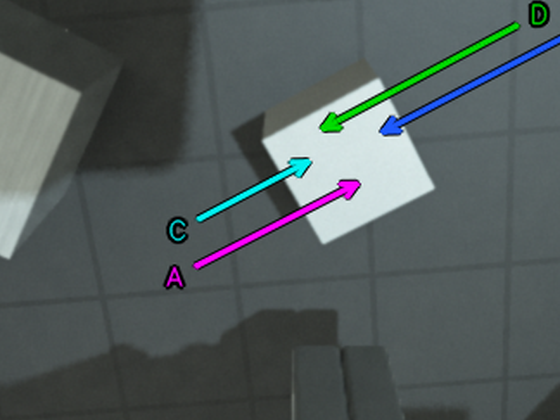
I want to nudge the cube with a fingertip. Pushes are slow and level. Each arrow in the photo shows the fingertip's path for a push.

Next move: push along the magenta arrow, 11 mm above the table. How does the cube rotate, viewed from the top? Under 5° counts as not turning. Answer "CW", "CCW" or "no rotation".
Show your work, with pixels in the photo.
The push goes from (196, 266) to (356, 183).
In the photo, it goes mostly right.
The center of mass is at (344, 147).
The push's line passes below the center of mass.
Pushing right, below the center of mass, turns it counterclockwise.
Answer: CCW
